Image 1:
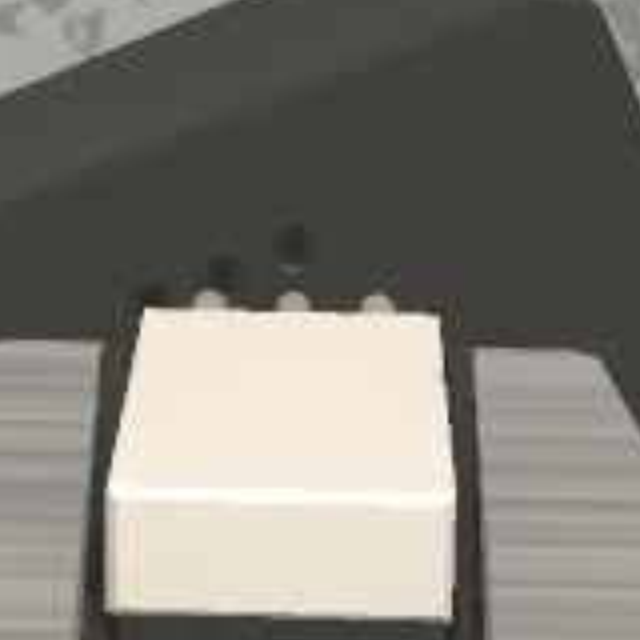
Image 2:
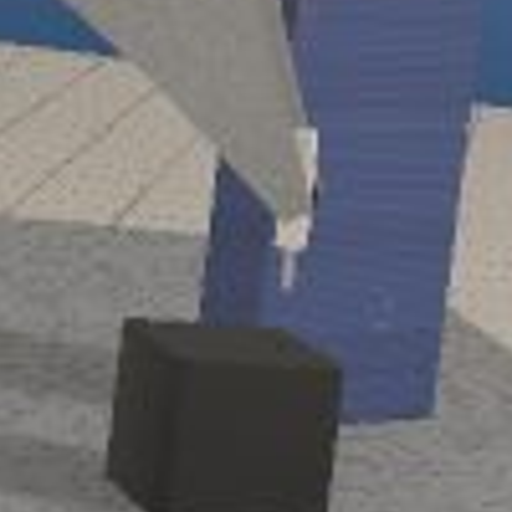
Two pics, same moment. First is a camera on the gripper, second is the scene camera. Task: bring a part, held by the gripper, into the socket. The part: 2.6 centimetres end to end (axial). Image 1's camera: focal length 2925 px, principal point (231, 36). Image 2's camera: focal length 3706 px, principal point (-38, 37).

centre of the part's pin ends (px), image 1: (293, 308)
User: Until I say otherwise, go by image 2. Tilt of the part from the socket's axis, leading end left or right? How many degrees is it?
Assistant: 1 degree right
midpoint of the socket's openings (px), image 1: (222, 277)
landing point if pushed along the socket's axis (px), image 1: (292, 242)
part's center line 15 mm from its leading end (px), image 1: (286, 436)
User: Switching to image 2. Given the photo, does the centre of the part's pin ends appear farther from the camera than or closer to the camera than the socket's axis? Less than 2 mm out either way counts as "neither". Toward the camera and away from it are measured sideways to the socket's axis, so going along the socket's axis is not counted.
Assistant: closer
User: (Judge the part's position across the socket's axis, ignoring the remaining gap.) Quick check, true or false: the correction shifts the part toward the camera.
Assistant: False
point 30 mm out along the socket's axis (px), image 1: (205, 518)
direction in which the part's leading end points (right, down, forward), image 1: [0.04, -0.23, 0.97]
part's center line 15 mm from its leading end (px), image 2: (295, 197)
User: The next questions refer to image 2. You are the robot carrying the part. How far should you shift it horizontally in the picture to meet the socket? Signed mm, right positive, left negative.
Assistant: -1.5 mm
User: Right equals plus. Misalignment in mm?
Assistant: 1.5 mm
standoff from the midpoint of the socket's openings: 10.1 mm
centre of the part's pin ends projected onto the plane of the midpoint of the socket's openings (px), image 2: (279, 346)
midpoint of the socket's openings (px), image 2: (271, 341)
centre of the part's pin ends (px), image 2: (287, 286)
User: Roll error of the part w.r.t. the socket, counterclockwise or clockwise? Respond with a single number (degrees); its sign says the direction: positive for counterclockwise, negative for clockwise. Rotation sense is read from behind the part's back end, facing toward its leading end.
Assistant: -24
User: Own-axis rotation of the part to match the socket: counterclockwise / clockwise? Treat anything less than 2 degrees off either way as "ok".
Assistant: counterclockwise
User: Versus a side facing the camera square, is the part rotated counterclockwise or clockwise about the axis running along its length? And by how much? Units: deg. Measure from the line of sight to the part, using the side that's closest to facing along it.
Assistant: Unclear from this view: somewhere between 32 degrees clockwise and 15 degrees counterclockwise. A closer look or another angle would help.
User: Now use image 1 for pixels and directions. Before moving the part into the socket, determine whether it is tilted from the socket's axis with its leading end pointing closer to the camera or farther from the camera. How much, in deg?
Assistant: 1 degree closer
